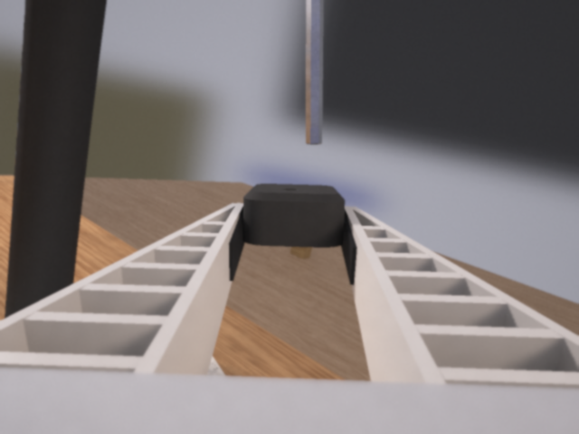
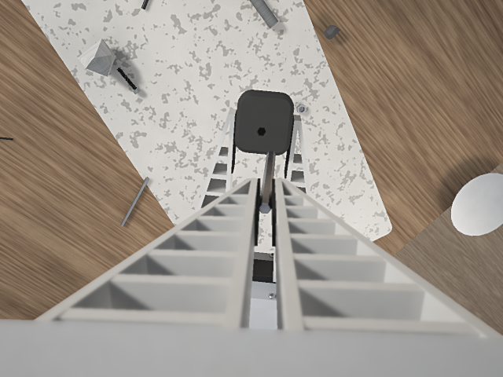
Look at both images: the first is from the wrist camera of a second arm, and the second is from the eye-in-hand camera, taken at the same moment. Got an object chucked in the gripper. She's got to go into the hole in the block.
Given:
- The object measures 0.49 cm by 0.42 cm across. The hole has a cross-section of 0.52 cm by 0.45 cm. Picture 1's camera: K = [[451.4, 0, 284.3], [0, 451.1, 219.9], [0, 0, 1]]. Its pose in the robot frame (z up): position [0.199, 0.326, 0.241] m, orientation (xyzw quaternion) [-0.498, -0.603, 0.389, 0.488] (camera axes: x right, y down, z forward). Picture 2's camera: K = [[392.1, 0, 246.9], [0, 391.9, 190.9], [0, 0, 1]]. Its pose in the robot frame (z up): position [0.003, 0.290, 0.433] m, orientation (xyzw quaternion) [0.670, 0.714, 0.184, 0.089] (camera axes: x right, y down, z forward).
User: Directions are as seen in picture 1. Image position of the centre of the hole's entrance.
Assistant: [291, 189]
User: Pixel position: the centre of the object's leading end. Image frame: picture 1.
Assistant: [313, 144]
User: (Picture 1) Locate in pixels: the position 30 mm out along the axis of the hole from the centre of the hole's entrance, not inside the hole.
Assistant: [294, 94]
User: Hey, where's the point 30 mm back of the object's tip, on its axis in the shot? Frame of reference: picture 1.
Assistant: [314, 37]
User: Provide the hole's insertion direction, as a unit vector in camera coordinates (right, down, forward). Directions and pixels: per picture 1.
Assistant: [-0.03, 0.99, 0.17]
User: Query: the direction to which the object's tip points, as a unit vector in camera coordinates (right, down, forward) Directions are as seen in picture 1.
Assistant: [0.01, 0.97, 0.23]
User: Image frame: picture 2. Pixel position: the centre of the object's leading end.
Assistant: [271, 154]
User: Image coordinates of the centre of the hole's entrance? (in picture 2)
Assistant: [261, 131]
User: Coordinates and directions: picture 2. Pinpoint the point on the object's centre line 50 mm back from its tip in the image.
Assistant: [267, 189]
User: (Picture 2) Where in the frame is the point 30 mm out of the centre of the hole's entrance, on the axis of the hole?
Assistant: [260, 142]
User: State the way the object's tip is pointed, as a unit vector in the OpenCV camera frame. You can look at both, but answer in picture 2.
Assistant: [0.09, -0.37, 0.92]
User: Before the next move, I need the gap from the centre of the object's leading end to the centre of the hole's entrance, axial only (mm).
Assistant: 15 mm
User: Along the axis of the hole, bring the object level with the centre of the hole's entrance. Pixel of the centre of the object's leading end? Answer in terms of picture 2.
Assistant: [271, 148]
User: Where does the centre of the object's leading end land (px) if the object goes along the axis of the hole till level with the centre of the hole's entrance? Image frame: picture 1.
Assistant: [312, 193]
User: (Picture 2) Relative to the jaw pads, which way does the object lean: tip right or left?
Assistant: Right
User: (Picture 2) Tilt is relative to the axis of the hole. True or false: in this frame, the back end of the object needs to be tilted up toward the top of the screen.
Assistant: True
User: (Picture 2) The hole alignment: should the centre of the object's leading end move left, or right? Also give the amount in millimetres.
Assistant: Left, 5 mm
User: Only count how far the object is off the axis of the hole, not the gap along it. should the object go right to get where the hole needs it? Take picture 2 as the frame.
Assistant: no
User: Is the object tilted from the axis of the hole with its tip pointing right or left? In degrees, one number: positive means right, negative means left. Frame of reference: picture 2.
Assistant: 2.2
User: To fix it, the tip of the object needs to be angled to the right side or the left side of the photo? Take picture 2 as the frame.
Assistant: It needs to be angled to the left side.
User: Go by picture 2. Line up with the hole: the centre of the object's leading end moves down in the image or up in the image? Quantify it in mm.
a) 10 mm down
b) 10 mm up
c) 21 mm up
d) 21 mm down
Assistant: b
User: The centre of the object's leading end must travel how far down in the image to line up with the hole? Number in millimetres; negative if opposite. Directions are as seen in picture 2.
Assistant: -10
